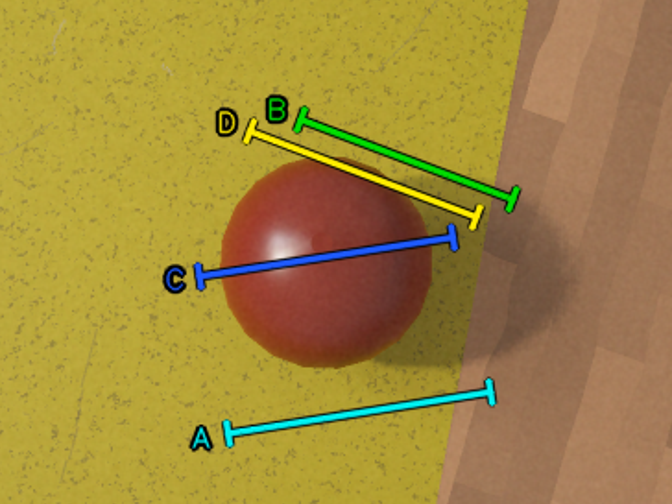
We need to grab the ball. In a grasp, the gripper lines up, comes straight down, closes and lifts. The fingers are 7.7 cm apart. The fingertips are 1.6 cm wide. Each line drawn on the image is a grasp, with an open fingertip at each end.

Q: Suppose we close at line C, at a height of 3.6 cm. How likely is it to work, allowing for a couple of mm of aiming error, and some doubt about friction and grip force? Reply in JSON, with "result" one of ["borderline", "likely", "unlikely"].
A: {"result": "likely"}
